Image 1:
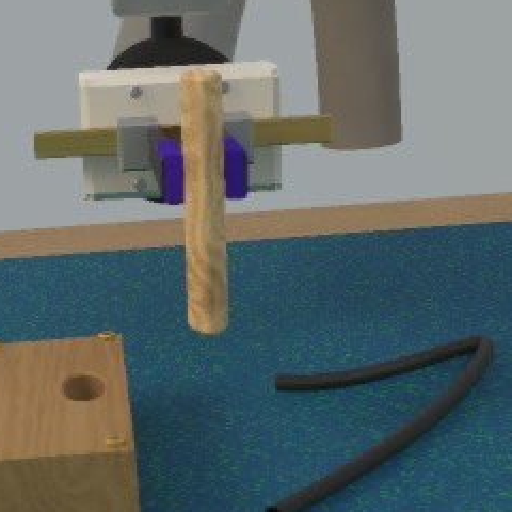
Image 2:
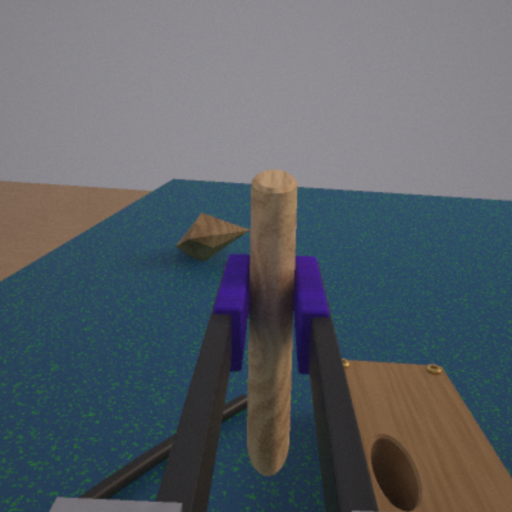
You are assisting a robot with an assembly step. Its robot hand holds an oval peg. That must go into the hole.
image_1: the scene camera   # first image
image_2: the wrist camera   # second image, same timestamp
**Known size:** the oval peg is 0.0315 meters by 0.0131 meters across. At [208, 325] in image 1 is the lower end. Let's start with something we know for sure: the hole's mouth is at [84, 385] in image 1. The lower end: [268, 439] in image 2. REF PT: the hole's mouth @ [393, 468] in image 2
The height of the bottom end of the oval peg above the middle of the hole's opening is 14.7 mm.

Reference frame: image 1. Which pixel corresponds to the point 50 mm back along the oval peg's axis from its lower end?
[203, 175]
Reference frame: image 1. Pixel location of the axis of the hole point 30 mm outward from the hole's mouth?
[76, 298]
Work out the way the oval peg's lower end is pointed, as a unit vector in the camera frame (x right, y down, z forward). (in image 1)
[0.06, 0.97, 0.24]
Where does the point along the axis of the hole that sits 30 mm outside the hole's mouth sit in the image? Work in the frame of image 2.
[401, 384]
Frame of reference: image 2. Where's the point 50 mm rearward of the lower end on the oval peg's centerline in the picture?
[271, 287]
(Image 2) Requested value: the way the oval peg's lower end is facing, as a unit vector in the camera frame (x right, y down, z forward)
[-0.02, 0.99, 0.15]
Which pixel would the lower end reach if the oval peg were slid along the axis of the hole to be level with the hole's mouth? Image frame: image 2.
[265, 482]
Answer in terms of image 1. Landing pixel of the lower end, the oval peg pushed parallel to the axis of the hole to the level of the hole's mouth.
[211, 367]
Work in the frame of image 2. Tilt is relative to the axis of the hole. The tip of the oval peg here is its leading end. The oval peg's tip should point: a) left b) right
a
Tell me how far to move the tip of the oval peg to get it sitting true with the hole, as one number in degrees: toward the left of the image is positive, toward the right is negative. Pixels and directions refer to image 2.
1.5°
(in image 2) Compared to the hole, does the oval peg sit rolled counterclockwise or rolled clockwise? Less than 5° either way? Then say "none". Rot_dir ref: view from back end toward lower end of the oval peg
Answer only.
none
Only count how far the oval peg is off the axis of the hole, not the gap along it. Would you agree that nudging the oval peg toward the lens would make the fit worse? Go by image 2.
Yes
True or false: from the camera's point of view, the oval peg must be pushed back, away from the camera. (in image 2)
True
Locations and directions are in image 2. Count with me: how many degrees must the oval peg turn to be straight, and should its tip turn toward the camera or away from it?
1.8 degrees, toward the camera.
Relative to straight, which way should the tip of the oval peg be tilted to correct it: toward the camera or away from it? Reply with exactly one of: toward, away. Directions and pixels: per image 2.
toward
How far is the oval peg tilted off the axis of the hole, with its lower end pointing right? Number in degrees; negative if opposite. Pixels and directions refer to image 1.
-1.8
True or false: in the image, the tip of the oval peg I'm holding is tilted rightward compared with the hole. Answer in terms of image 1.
False
